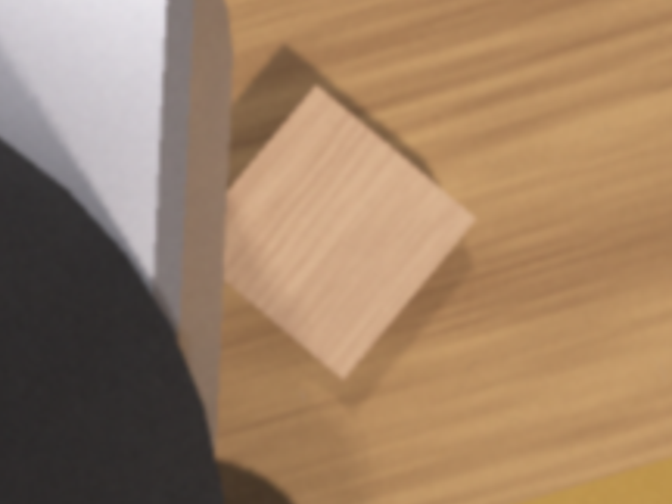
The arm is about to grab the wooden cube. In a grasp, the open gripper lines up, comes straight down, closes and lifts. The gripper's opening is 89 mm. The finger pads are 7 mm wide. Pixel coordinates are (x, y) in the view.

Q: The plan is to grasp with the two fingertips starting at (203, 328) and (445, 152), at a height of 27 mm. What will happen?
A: It's held firmly, and lifts cleanly.
